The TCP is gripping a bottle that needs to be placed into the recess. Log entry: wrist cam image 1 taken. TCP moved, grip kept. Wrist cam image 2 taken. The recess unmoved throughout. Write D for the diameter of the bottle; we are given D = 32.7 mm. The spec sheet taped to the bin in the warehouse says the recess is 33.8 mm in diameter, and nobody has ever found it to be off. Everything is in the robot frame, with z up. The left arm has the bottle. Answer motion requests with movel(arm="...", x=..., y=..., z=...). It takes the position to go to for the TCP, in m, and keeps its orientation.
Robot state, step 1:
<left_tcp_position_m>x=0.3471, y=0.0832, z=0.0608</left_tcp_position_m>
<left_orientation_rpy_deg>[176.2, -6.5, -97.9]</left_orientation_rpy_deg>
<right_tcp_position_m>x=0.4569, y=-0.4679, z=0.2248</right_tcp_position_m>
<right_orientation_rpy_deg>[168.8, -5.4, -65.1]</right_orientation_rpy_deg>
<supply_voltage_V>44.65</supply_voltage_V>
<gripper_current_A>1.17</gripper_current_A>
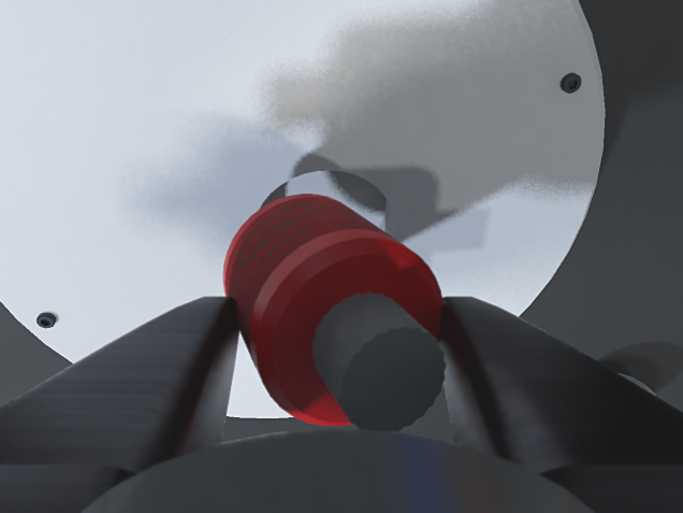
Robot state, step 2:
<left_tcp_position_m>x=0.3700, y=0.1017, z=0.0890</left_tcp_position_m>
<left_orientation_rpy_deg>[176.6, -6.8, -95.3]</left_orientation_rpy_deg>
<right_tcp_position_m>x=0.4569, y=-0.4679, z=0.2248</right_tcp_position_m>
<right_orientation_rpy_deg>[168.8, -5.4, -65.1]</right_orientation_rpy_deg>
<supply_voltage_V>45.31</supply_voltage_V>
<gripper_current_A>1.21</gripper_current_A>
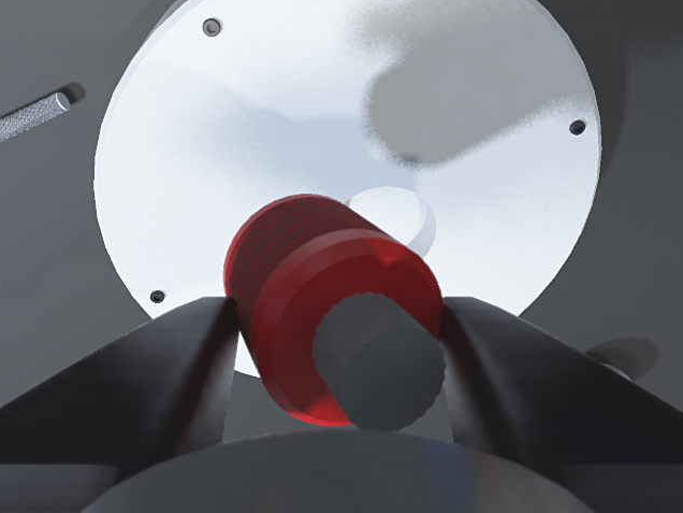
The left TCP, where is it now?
x=0.3700, y=0.1017, z=0.0890
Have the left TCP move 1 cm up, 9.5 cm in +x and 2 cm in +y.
movel(arm="left", x=0.4650, y=0.1217, z=0.0990)
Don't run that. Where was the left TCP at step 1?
x=0.3471, y=0.0832, z=0.0608
